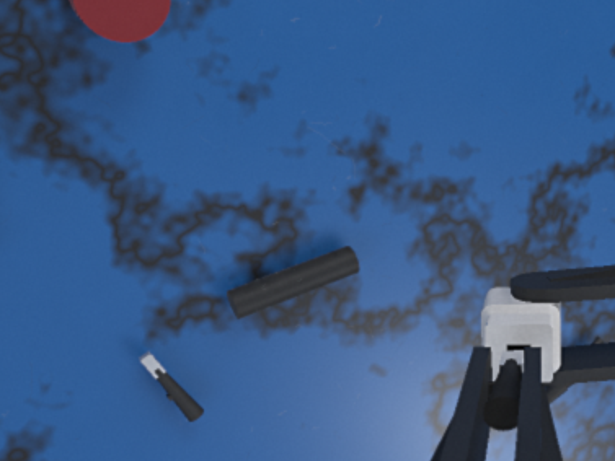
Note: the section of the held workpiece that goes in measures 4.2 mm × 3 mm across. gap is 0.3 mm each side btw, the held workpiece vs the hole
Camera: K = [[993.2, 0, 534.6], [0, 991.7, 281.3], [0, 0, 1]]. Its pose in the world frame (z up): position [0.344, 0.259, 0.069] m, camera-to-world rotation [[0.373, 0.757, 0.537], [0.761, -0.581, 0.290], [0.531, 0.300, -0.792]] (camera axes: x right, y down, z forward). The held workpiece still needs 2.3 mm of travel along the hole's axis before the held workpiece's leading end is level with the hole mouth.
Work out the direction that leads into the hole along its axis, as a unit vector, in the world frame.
[0.33, 0.45, -0.83]
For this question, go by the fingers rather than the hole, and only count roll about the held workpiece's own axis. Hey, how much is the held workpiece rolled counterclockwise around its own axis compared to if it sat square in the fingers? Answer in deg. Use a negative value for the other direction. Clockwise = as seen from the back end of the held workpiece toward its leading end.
2
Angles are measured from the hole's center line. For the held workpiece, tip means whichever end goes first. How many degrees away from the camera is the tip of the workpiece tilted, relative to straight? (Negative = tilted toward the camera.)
3°
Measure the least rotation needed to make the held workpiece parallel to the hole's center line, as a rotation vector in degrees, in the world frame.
[1, 2, 1]
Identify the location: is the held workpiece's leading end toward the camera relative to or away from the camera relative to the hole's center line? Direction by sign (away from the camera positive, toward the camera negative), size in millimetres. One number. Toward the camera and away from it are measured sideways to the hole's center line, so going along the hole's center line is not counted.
0.2
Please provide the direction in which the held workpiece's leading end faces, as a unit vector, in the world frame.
[0.37, 0.43, -0.82]
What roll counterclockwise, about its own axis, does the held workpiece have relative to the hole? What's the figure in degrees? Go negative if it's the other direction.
1
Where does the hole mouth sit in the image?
(519, 353)
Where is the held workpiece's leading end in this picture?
(513, 357)
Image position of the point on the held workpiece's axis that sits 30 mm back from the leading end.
(504, 408)
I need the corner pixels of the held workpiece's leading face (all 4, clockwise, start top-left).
(502, 350), (523, 350), (524, 364), (502, 365)
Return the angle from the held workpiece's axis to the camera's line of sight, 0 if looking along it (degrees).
17 deg
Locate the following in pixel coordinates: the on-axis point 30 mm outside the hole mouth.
(511, 411)
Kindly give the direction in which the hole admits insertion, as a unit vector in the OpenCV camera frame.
[0.03, -0.26, 0.97]
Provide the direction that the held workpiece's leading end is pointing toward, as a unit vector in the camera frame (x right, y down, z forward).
[0.03, -0.21, 0.98]
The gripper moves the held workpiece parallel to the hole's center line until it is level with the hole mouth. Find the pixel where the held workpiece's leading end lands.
(513, 353)
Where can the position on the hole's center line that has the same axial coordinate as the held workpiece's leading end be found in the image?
(518, 357)
